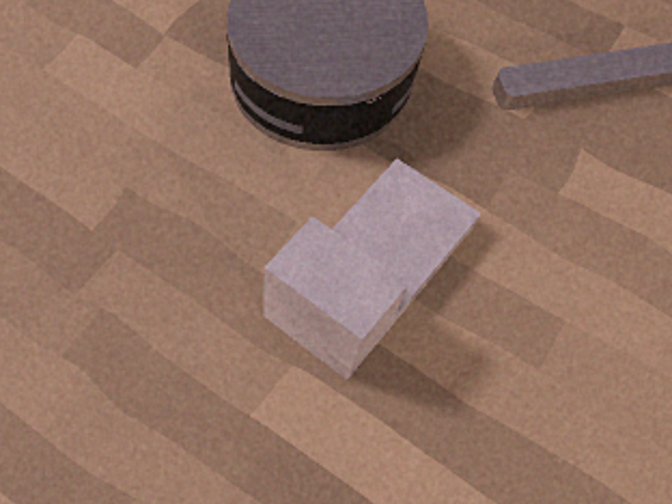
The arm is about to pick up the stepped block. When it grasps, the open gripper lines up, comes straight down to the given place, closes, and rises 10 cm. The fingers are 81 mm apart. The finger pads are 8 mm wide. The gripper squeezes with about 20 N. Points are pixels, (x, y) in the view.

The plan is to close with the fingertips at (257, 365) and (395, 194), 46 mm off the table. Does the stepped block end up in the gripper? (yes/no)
no
